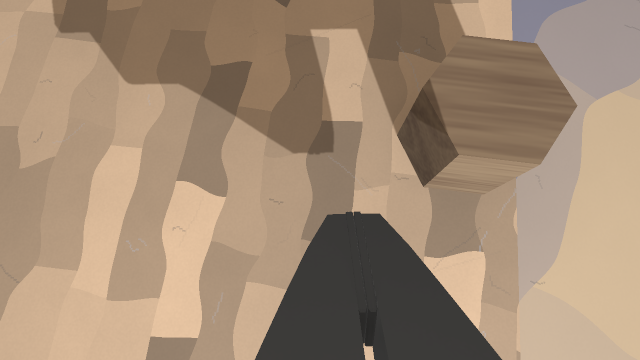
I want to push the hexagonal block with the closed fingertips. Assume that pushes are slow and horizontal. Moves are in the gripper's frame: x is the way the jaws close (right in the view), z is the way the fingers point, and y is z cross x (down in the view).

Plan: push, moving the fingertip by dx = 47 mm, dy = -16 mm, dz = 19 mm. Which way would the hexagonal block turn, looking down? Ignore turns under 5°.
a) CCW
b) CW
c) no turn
a
